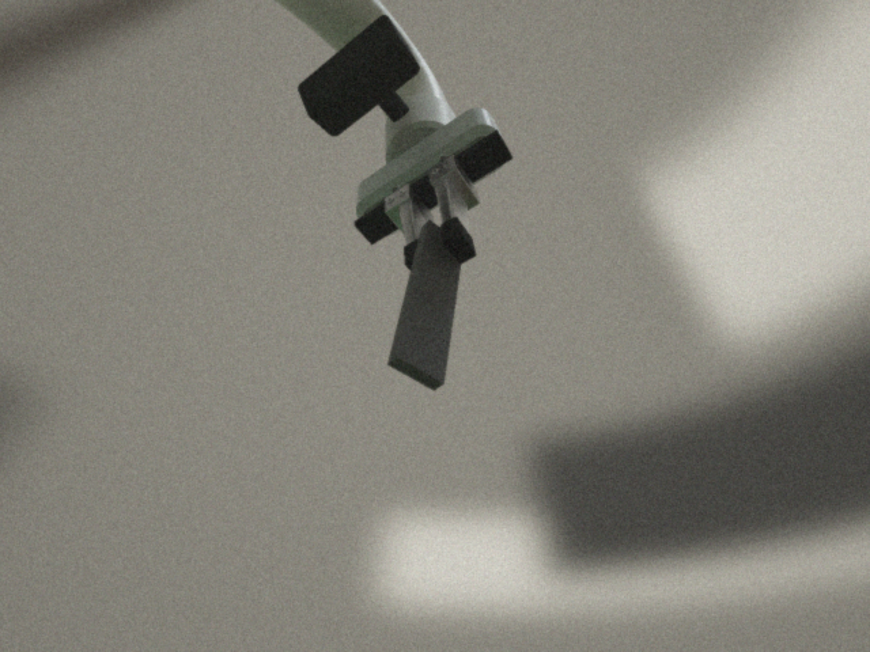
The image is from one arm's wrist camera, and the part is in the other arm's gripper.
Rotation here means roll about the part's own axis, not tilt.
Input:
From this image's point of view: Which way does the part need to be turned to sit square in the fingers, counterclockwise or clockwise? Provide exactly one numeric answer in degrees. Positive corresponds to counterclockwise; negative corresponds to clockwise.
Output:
-20
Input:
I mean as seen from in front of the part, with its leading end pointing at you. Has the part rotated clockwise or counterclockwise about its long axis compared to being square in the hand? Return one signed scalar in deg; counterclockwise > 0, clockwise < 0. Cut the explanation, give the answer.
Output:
20
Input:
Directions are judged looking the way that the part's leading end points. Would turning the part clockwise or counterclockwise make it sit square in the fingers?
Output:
counterclockwise
